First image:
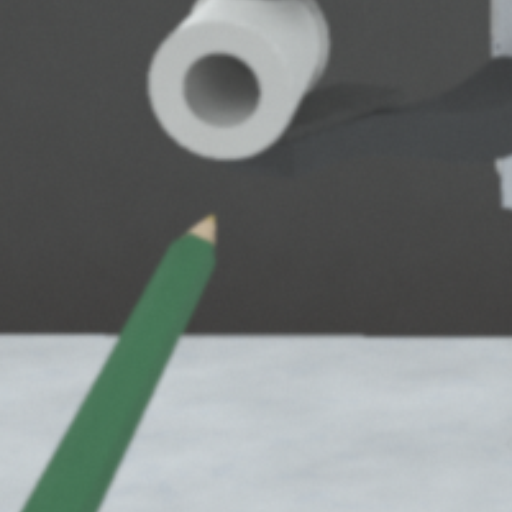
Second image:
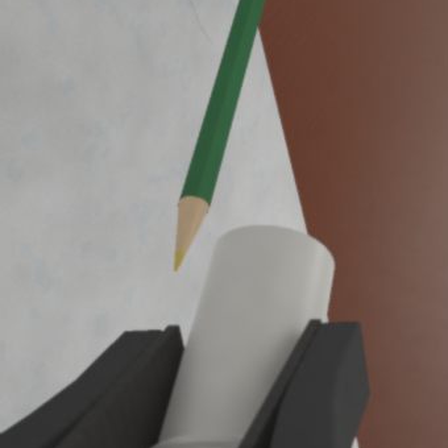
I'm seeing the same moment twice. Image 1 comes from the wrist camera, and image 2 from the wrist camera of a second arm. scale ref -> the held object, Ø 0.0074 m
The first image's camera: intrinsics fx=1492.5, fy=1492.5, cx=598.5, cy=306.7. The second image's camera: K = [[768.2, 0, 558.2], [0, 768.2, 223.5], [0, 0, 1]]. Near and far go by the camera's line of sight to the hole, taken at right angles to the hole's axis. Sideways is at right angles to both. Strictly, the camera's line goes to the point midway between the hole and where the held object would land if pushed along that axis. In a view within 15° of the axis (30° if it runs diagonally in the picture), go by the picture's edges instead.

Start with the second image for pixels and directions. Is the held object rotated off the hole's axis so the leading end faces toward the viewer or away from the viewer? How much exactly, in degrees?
1° toward
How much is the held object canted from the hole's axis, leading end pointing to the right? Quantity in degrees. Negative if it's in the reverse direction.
1
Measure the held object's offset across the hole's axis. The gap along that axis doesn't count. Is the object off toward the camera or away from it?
away
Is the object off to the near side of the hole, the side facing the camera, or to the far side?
far
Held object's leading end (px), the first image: (212, 217)
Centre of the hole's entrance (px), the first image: (221, 90)
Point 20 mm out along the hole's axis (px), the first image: (200, 118)
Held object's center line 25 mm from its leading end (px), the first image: (185, 269)
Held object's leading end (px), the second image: (175, 270)
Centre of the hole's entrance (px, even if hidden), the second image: (275, 258)
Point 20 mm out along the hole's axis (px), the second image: (291, 185)
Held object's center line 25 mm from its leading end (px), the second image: (200, 181)
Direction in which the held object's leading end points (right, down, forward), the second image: [0.07, 0.79, -0.61]
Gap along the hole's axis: 0.5 mm
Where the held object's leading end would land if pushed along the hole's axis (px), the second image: (175, 272)
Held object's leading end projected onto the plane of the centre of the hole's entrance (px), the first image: (212, 217)
